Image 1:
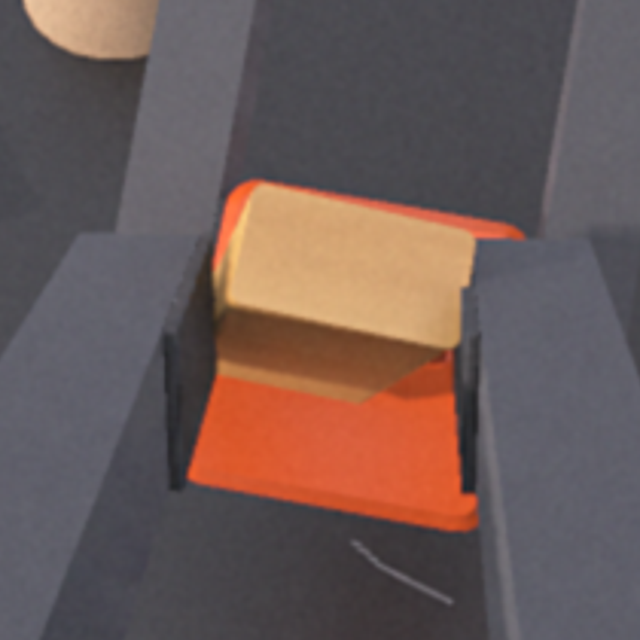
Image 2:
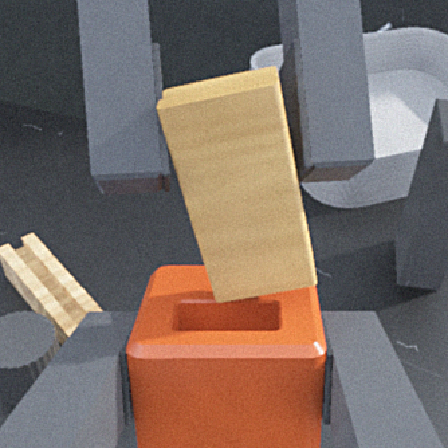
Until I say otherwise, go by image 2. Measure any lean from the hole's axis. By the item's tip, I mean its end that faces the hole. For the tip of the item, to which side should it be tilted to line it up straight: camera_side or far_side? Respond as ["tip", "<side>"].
["tip", "camera_side"]

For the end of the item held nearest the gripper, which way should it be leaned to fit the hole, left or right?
right

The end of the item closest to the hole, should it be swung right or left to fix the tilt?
It should be swung left.

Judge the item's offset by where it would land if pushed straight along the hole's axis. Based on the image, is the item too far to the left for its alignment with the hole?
No

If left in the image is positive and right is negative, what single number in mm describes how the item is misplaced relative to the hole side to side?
-8.5 mm

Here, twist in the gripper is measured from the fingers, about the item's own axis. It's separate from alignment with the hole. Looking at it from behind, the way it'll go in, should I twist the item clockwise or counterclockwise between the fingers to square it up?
counterclockwise

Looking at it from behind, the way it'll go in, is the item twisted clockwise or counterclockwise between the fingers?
clockwise

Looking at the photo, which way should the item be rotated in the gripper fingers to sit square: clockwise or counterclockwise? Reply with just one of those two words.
counterclockwise

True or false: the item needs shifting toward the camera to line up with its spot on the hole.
True
